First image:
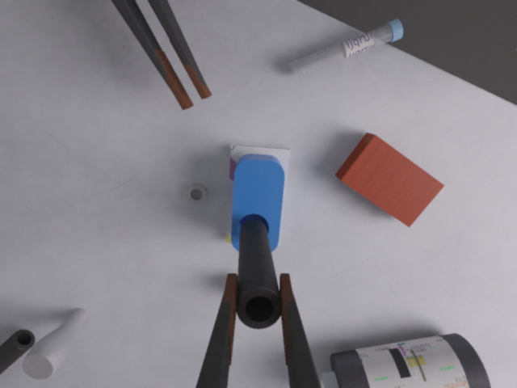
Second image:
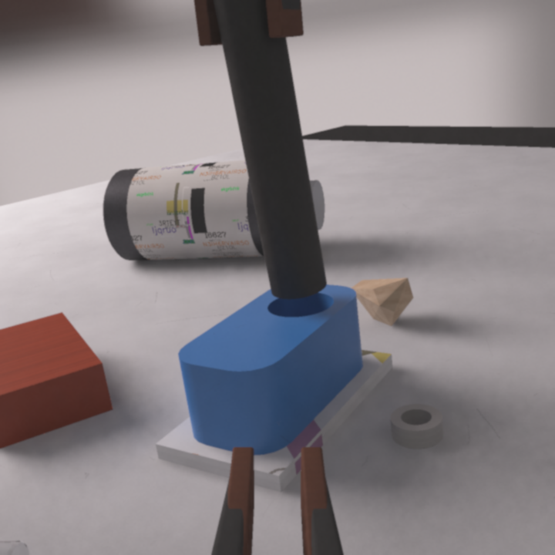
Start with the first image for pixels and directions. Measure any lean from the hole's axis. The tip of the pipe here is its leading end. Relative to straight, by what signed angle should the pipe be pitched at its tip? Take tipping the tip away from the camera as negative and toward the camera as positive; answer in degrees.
+4°

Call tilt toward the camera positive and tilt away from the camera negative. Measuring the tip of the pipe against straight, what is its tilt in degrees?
-4°

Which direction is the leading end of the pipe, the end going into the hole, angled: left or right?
left

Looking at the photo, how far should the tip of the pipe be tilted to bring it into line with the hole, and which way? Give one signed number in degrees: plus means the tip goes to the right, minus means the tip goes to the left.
2°

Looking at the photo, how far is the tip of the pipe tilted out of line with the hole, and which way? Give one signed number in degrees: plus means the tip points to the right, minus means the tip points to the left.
-2°
